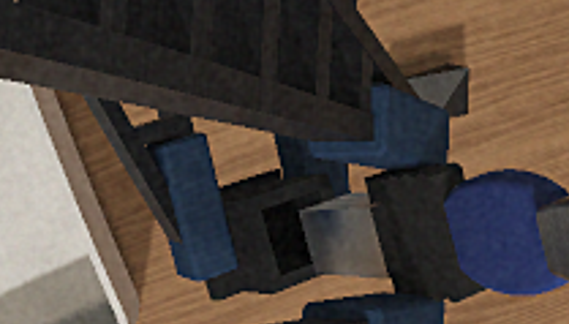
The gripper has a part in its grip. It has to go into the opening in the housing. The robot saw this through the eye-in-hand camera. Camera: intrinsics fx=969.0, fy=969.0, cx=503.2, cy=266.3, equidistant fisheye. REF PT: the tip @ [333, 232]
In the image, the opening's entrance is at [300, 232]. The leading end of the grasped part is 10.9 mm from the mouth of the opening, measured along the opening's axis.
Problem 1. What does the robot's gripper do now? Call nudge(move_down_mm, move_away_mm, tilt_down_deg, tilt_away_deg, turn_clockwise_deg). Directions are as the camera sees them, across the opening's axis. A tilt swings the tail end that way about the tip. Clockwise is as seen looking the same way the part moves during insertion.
nudge(-0.1, 0.4, -1, 0, 0)
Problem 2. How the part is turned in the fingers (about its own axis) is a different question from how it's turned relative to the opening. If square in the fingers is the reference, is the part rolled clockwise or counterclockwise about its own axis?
Counterclockwise
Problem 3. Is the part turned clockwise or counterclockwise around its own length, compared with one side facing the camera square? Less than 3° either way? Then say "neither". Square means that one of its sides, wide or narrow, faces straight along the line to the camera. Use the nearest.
Counterclockwise
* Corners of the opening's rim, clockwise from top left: [260, 209], [319, 190], [337, 254], [280, 276]
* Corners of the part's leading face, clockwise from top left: [298, 212], [350, 194], [366, 252], [315, 271]
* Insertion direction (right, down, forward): [-0.62, -0.02, 0.79]
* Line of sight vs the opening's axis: 26°
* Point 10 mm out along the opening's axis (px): [332, 231]
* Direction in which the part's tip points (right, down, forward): [-0.62, -0.03, 0.78]
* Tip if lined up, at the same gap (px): [335, 231]
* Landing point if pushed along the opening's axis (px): [297, 233]
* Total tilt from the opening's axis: 1°
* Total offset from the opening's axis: 0.04 cm
